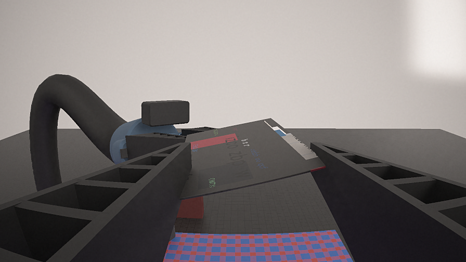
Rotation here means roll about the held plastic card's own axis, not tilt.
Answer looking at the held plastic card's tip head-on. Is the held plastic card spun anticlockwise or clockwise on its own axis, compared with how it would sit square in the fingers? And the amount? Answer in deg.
10° clockwise

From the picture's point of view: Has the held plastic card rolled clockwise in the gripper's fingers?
no

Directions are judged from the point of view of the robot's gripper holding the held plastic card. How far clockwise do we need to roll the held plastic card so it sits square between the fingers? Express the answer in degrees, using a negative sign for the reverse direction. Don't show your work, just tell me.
10

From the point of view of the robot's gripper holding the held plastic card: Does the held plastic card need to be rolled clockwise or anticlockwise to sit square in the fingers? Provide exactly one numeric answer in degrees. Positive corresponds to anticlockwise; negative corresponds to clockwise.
-10
